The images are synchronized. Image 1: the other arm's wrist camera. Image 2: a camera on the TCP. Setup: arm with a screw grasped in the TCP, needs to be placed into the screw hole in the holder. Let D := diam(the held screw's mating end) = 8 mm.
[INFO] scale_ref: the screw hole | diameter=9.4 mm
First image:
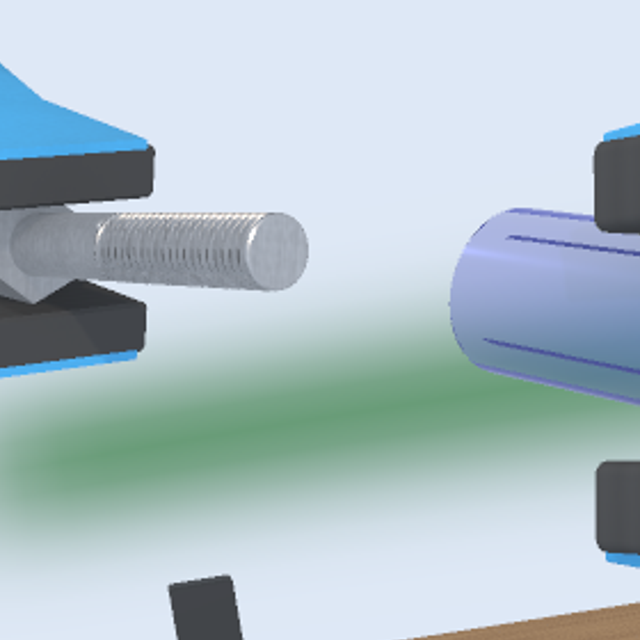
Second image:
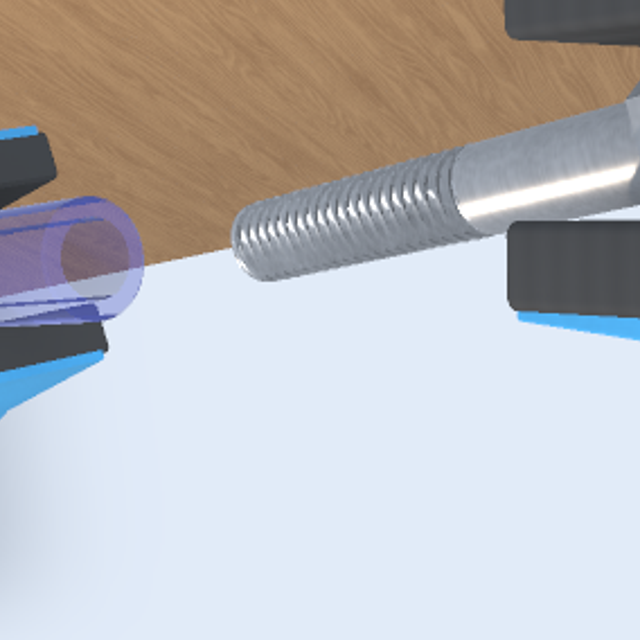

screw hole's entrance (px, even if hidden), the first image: (509, 290)
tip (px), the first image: (279, 252)
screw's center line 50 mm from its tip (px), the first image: (21, 244)
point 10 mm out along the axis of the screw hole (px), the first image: (424, 276)
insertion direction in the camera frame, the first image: [0.45, 0.19, -0.87]
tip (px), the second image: (260, 242)
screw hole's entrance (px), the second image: (95, 258)
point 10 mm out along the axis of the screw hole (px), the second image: (151, 252)
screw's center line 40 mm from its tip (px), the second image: (619, 156)
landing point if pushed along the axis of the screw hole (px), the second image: (84, 261)
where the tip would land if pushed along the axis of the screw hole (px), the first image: (496, 288)

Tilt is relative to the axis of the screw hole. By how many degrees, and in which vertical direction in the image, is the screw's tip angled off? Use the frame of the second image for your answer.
5° down

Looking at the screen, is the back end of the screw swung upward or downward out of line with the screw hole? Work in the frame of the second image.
upward

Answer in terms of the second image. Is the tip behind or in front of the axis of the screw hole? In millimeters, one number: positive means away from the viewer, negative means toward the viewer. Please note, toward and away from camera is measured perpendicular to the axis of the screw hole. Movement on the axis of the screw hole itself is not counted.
-1.5

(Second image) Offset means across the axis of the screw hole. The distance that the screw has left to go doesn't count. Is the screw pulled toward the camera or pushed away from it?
pulled
